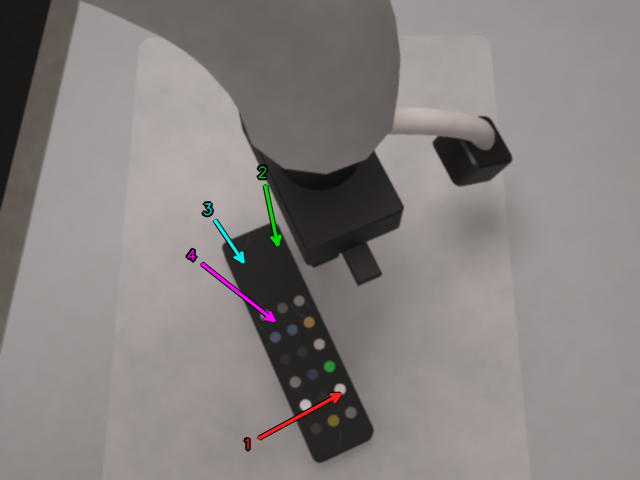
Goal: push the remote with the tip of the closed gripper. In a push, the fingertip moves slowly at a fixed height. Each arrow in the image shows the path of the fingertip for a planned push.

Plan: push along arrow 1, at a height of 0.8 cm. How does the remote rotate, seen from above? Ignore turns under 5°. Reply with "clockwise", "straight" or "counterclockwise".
counterclockwise
